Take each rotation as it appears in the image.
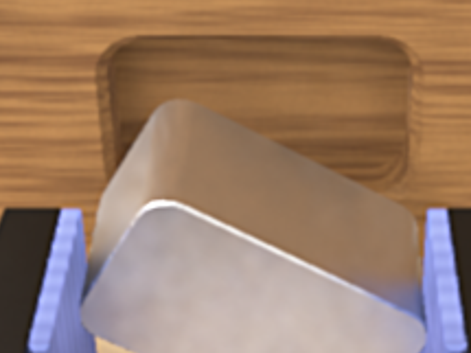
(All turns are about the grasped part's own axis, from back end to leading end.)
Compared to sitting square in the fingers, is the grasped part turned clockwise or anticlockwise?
clockwise
